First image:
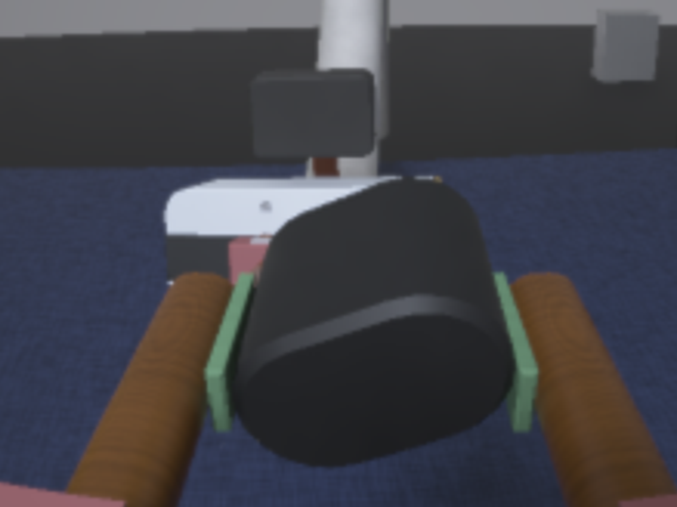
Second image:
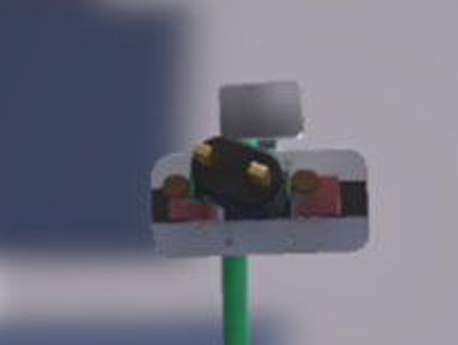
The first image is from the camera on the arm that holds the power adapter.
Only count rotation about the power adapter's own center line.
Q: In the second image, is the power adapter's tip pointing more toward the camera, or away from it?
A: Toward
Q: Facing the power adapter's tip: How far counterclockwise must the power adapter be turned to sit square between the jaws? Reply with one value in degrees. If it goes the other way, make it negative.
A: 23
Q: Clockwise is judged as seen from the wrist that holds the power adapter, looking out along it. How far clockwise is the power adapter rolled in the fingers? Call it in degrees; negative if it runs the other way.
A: -23
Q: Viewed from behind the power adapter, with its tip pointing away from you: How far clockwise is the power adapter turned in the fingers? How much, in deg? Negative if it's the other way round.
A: -23
